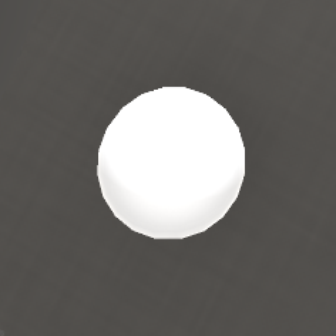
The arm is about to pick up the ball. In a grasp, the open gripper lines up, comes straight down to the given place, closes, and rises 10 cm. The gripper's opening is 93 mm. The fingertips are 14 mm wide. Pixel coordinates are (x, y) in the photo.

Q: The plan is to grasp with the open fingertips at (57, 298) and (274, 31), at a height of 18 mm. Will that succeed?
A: Yes
